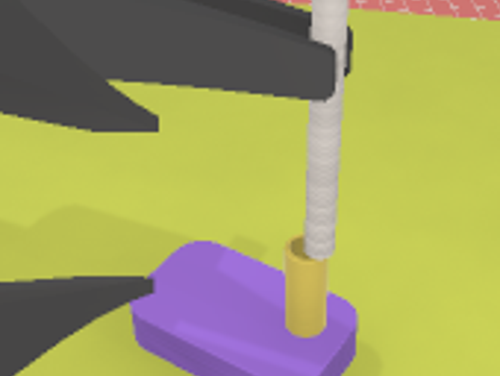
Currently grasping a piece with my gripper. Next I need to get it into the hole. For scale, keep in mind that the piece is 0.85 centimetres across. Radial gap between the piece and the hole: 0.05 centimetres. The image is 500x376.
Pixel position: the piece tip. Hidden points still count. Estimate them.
(319, 249)

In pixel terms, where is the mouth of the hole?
(306, 246)

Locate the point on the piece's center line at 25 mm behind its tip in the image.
(322, 178)

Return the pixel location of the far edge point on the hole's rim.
(306, 235)

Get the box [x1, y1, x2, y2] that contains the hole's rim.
[289, 235, 323, 258]

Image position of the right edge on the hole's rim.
(323, 247)

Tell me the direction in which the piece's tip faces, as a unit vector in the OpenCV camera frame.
[-0.02, 0.80, 0.60]

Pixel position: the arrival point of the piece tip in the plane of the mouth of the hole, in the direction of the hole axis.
(319, 252)

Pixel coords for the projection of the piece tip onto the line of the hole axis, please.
(306, 243)

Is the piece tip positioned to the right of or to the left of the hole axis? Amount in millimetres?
3.6 mm right

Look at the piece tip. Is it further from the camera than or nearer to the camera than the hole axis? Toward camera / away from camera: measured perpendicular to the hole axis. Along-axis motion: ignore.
Nearer

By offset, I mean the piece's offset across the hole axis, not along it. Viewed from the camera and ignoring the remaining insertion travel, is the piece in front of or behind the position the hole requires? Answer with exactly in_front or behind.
in_front

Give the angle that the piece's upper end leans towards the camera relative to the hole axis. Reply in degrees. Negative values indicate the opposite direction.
-1

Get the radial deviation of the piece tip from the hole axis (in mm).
4.3
